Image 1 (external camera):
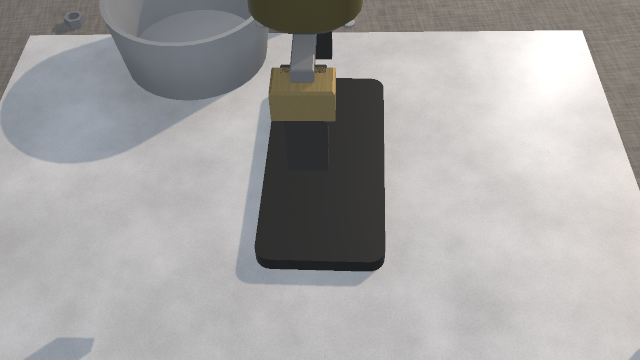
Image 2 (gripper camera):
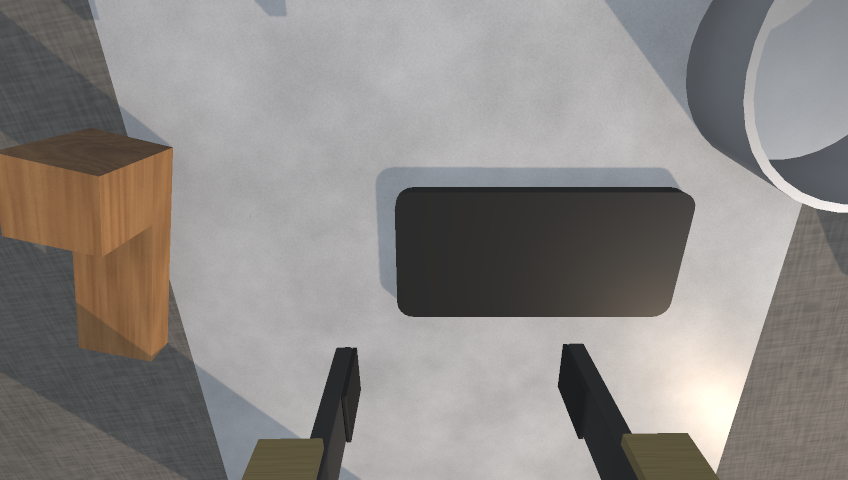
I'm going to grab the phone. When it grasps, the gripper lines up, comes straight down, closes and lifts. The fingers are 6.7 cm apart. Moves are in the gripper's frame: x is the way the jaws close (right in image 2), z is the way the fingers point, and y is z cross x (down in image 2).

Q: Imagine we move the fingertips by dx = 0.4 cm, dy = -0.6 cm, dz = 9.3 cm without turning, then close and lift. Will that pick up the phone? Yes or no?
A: No

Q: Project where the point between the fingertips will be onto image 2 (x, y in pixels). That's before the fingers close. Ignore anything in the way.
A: (454, 239)

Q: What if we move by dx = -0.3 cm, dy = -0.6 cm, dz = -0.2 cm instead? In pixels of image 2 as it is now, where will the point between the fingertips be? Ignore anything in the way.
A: (450, 355)

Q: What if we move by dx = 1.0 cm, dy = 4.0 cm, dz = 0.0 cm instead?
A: (486, 453)
